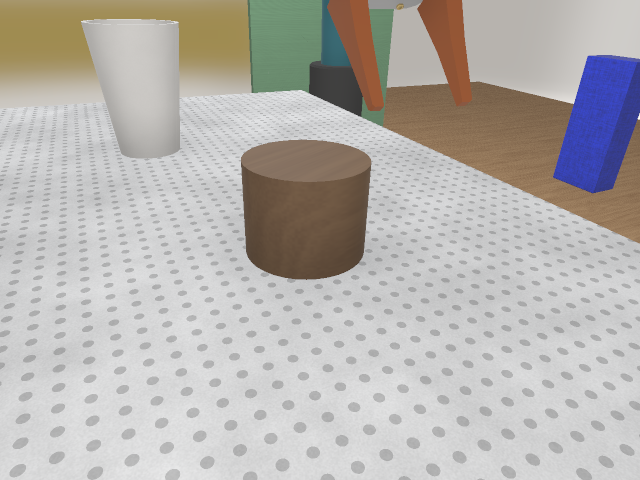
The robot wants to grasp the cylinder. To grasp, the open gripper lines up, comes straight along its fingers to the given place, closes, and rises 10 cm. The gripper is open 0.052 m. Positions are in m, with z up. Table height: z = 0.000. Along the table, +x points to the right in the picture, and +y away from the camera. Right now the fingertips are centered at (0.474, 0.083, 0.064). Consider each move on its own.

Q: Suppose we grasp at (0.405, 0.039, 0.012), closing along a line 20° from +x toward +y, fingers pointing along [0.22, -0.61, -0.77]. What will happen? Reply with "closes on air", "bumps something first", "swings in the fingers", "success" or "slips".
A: bumps something first

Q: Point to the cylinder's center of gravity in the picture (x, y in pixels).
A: (305, 205)

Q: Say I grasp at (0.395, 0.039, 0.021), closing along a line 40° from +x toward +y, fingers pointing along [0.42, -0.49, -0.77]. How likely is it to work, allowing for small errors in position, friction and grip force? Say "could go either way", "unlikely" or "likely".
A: unlikely
